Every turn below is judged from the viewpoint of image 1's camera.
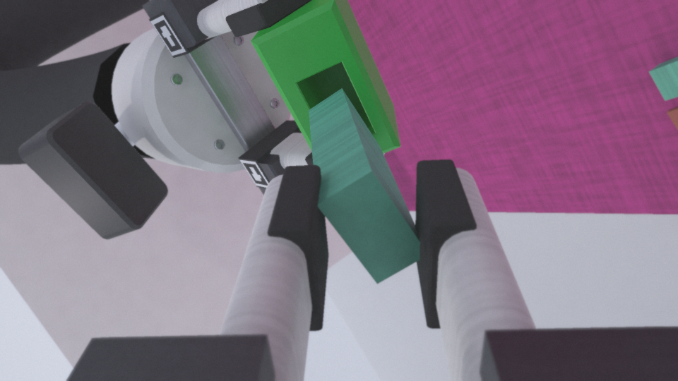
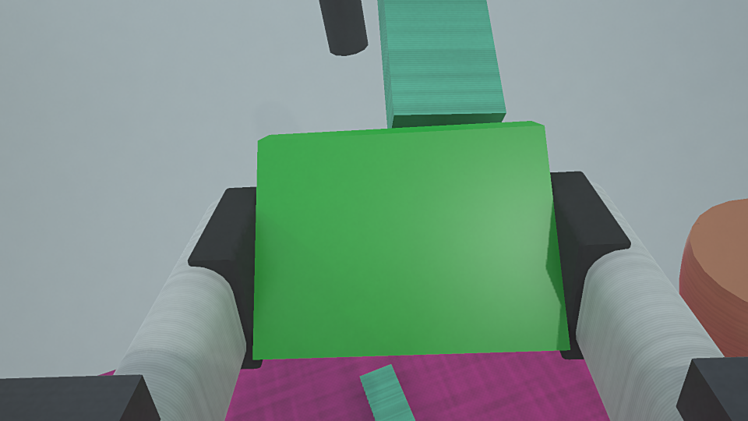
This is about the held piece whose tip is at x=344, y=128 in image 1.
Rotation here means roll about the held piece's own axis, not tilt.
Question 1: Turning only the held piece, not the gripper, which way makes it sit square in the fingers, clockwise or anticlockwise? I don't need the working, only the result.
Clockwise
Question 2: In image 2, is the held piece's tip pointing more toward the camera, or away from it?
Toward
